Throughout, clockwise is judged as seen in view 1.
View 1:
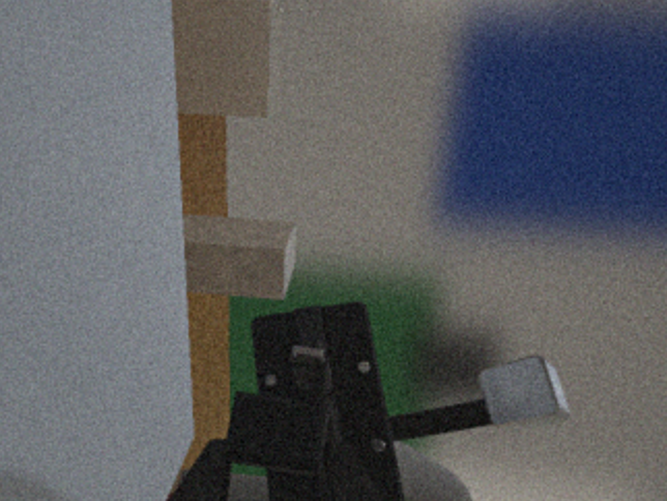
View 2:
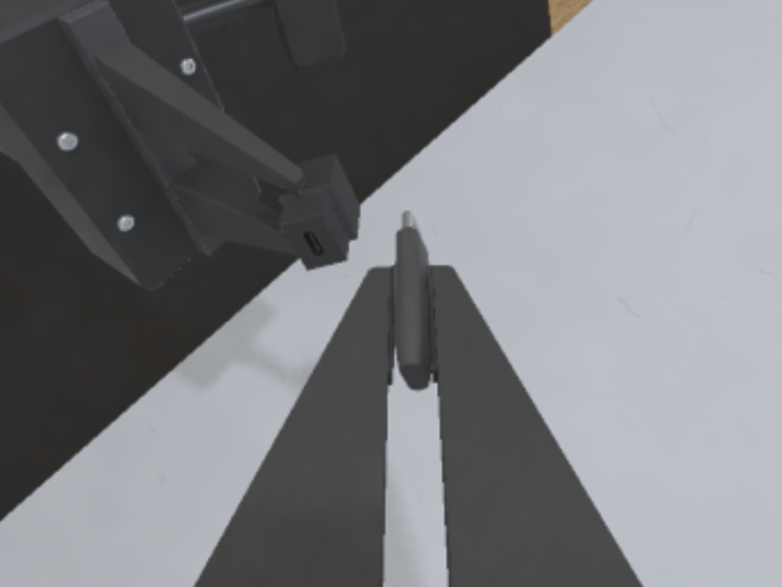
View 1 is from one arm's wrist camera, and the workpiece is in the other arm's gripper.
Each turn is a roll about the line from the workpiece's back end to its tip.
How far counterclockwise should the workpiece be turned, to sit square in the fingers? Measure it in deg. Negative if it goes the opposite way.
19
